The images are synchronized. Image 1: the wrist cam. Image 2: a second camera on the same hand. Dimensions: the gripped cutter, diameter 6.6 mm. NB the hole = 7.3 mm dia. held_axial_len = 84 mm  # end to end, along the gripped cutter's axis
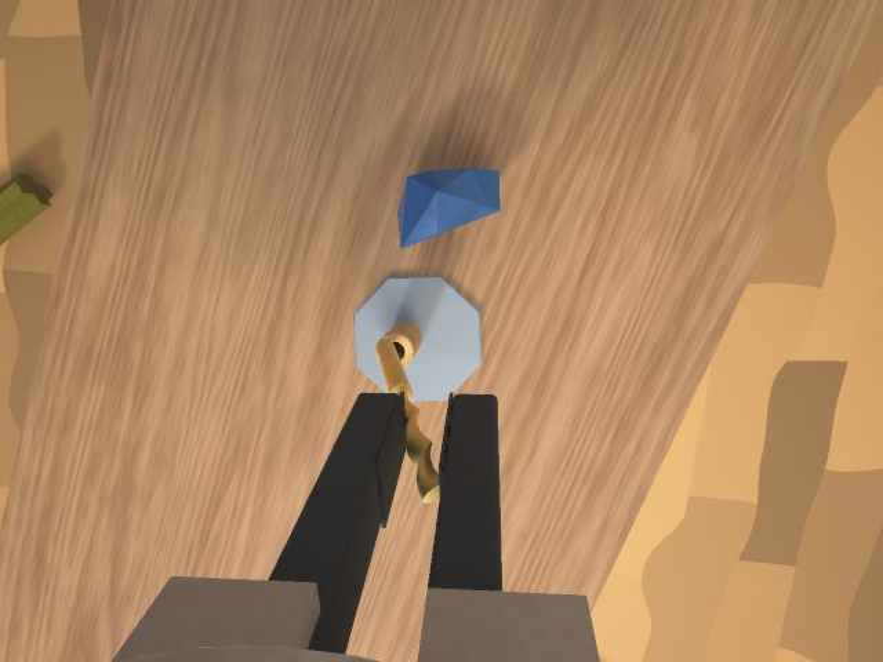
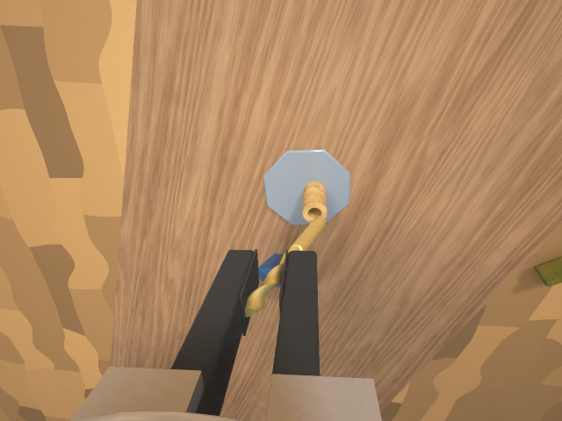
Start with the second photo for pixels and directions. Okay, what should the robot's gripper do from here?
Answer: Swing the gripped cutter's tail end 17.6° right and 11.9° away from the camera, pivoting on its leading end. Shift the gripped cutter 0.28 cm left and 0.26 cm toward the camera. Then push it straight in.

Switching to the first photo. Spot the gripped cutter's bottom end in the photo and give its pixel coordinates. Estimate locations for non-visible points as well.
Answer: [384, 346]

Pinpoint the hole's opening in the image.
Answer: [394, 351]

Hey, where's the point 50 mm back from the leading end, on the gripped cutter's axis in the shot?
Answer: [408, 415]

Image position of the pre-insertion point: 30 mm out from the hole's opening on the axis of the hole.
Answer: [377, 372]

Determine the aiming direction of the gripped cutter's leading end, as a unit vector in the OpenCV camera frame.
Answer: [-0.23, -0.34, 0.91]

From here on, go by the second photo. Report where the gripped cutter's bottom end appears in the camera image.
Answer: [320, 221]

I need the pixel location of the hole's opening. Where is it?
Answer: [314, 213]

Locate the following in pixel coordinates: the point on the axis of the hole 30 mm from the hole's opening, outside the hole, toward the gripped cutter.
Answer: [315, 247]

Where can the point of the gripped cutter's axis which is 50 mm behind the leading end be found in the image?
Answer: [285, 264]

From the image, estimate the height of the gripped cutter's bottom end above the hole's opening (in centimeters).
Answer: 0.34 cm

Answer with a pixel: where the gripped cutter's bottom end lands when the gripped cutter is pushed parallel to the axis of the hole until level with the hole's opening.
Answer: [319, 217]

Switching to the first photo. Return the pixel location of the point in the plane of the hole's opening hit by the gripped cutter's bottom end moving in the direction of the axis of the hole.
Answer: [386, 344]

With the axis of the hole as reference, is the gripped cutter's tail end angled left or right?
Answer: right
